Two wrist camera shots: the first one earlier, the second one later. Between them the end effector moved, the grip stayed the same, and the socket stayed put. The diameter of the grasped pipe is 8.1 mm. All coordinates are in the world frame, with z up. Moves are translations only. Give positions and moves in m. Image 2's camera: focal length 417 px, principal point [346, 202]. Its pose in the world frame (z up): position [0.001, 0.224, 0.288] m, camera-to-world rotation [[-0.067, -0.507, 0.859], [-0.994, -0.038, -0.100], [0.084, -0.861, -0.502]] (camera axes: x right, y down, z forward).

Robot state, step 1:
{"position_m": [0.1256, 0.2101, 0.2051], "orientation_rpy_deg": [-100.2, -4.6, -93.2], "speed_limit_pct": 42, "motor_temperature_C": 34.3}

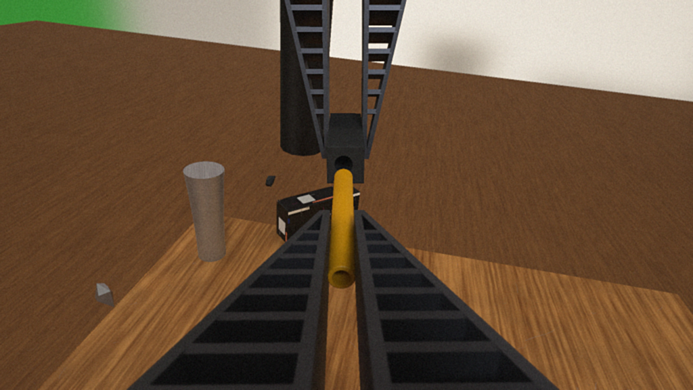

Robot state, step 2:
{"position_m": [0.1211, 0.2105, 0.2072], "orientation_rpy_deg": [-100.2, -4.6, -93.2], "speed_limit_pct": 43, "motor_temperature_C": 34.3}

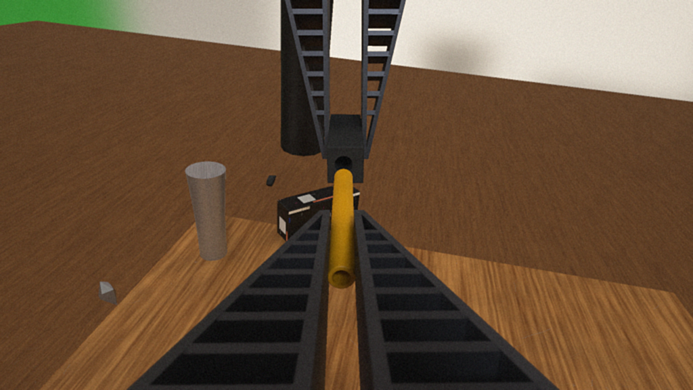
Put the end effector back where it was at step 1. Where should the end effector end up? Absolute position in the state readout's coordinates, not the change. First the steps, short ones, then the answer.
Now at [0.1211, 0.2105, 0.2072]
Move by [0.0045, -0.0004, -0.0021]
x: 0.1211 + 0.0045 = 0.1256
y: 0.2105 - 0.0004 = 0.2101
z: 0.2072 - 0.0021 = 0.2051
Final answer: [0.1256, 0.2101, 0.2051]
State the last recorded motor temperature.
34.3 C
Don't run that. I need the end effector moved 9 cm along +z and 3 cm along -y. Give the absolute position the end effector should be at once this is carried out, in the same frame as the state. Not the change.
[0.1211, 0.1805, 0.2972]
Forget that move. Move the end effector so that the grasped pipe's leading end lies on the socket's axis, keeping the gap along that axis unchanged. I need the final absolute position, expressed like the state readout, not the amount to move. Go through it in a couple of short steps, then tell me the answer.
Now at [0.1211, 0.2105, 0.2072]
Move by [0.0000, 0.0000, -0.0001]
x: 0.1211 + 0.0000 = 0.1211
y: 0.2105 + 0.0000 = 0.2105
z: 0.2072 - 0.0001 = 0.2071
Final answer: [0.1211, 0.2105, 0.2071]
